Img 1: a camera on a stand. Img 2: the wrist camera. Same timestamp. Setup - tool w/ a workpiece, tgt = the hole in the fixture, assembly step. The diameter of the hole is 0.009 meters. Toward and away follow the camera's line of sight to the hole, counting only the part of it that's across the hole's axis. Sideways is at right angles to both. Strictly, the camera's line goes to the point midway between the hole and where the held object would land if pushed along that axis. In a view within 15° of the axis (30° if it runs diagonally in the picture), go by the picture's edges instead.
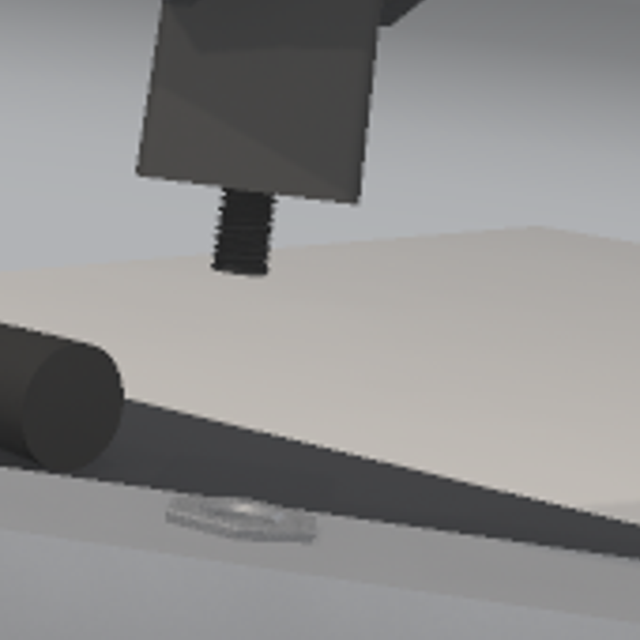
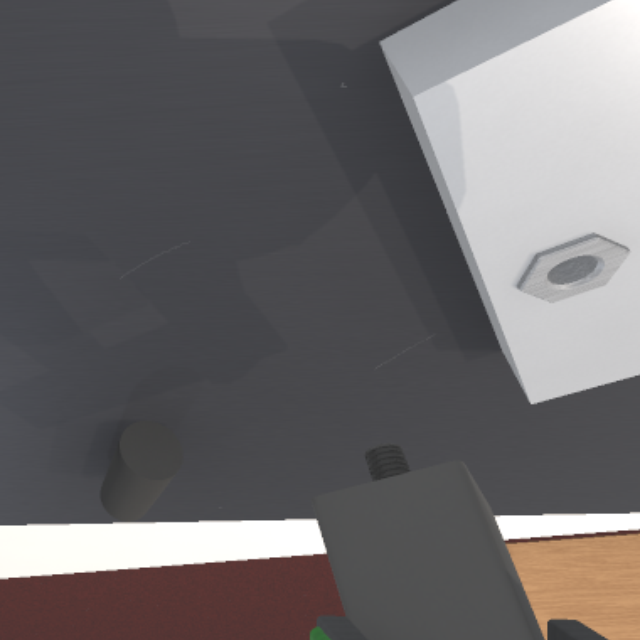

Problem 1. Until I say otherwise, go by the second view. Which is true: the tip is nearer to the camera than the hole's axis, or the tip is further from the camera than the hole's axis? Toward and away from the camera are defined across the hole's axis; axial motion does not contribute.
Further
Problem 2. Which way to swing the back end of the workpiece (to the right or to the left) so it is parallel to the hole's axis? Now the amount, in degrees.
0°
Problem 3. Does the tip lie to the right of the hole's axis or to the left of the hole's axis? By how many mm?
47.0 mm left
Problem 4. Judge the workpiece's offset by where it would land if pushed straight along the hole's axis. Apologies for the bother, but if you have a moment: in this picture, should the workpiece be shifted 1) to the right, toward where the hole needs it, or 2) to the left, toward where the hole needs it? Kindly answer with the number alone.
1
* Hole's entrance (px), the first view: [242, 512]
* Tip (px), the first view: [239, 271]
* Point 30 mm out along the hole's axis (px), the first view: [276, 261]
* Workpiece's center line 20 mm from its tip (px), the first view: [259, 121]
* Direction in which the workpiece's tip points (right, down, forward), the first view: [-0.12, 0.98, 0.13]
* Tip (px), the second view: [382, 451]
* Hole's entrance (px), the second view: [574, 273]
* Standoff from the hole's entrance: 23.2 mm
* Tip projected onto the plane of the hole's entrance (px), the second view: [351, 363]
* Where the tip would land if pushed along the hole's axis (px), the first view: [215, 443]
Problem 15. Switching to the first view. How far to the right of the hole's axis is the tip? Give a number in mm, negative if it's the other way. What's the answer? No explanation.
-4.5
